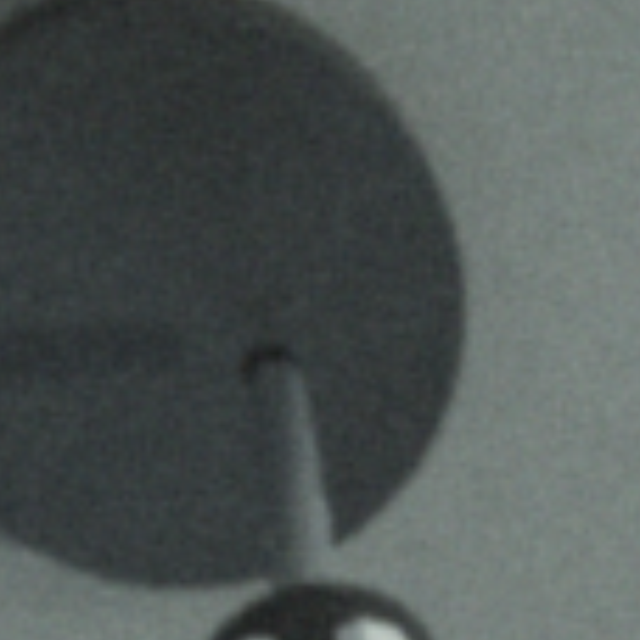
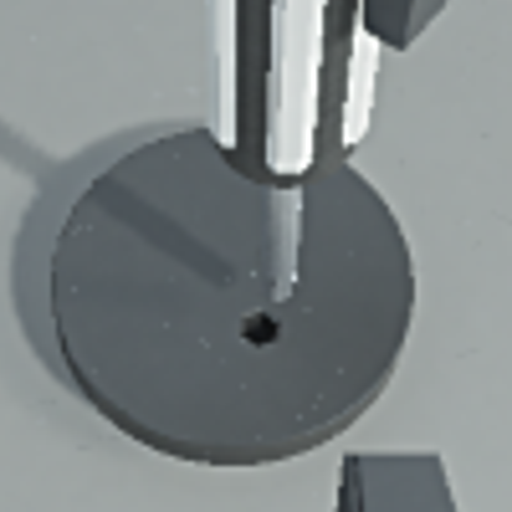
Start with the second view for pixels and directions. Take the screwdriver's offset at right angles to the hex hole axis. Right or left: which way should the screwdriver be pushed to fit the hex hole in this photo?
It should be pushed to the left.
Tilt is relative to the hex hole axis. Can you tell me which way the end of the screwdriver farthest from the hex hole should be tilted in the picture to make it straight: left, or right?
Right
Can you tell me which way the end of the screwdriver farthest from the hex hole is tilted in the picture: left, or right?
Left
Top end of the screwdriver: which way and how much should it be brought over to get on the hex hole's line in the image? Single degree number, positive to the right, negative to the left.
2°
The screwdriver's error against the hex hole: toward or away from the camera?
Away
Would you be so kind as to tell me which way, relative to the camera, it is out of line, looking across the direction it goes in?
Away from the camera
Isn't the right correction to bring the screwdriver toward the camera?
Yes
